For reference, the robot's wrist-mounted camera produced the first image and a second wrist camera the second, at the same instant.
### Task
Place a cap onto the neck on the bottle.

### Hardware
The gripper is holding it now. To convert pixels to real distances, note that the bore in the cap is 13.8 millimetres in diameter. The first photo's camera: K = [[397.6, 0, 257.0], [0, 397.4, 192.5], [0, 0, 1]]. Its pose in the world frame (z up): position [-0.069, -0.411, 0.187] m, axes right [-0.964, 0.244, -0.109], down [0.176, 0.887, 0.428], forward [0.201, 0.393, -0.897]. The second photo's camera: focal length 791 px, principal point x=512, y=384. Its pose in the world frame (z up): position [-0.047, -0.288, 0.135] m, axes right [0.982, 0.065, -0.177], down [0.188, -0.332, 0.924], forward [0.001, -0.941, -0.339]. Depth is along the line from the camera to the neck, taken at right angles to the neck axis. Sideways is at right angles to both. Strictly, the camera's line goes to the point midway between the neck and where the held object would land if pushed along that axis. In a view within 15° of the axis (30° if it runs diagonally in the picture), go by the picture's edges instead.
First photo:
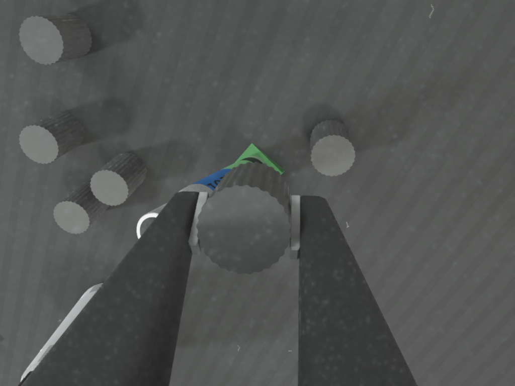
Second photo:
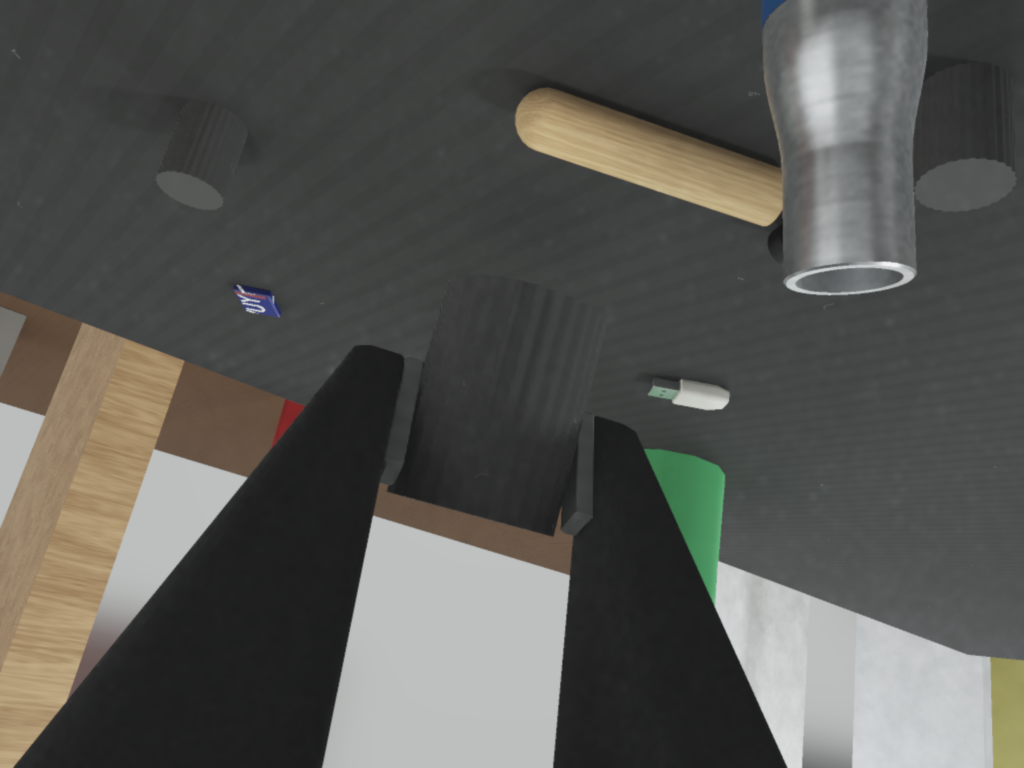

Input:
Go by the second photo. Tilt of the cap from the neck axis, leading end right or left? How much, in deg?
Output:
right, 12°
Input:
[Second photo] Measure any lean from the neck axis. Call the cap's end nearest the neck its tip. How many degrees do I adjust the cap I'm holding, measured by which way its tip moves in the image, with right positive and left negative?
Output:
-12°
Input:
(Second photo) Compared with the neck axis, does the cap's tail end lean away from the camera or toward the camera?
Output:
toward
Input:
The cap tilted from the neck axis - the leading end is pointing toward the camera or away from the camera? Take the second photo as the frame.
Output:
away
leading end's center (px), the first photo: x=253, y=197
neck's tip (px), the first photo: x=155, y=234
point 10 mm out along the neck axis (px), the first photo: x=135, y=246
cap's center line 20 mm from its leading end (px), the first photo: x=245, y=223
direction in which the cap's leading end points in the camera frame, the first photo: [0.08, -0.26, 0.96]
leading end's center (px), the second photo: x=526, y=307
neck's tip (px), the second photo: x=848, y=280
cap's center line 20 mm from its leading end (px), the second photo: x=480, y=476
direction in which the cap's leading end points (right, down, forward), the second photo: [0.26, -0.95, 0.17]
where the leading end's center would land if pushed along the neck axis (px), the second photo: x=526, y=286
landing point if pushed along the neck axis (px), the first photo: x=256, y=195
